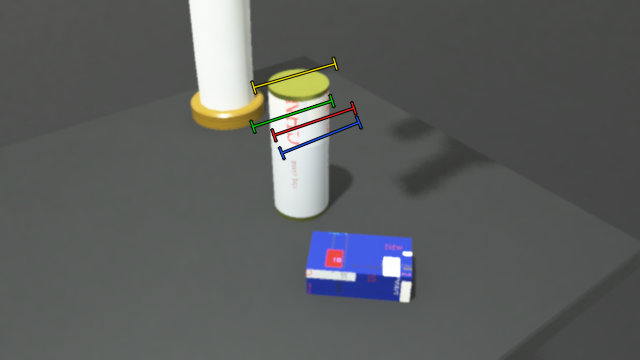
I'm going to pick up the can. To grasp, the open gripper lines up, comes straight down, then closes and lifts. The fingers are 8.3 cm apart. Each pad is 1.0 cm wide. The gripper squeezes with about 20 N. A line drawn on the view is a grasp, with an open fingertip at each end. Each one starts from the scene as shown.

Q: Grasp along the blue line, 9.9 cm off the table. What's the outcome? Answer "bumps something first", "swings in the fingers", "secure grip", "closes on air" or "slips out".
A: closes on air

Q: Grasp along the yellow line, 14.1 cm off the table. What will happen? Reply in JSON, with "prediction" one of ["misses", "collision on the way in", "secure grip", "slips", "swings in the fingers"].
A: {"prediction": "misses"}

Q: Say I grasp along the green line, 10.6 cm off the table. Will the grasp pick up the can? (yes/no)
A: yes
